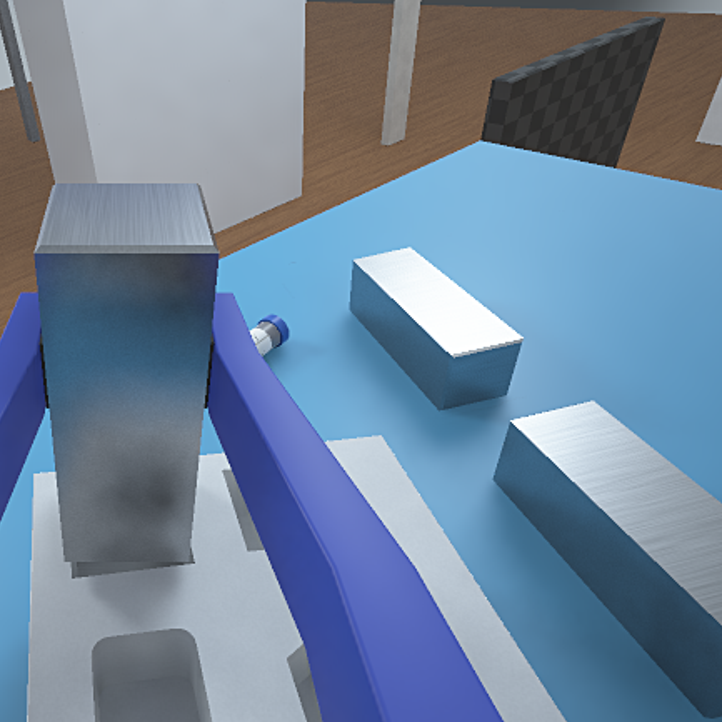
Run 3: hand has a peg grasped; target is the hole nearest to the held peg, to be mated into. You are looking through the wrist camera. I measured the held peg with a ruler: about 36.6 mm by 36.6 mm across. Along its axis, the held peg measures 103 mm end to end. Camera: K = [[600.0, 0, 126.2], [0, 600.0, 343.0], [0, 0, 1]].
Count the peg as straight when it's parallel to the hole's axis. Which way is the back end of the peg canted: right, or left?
It's canted right.
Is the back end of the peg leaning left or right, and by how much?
Right, 3°
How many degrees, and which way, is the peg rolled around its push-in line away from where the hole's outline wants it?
6° clockwise.
